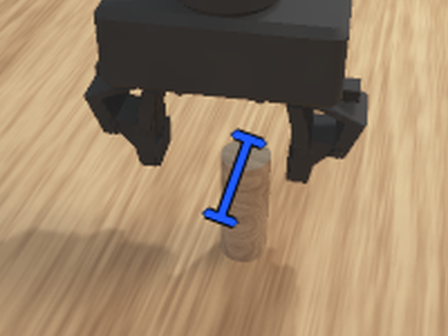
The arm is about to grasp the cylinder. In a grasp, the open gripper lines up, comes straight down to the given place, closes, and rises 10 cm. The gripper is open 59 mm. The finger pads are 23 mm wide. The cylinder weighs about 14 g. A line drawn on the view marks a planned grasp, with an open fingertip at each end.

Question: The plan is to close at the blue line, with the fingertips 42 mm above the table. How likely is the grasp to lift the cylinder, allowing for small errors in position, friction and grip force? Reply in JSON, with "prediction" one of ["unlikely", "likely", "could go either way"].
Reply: {"prediction": "likely"}
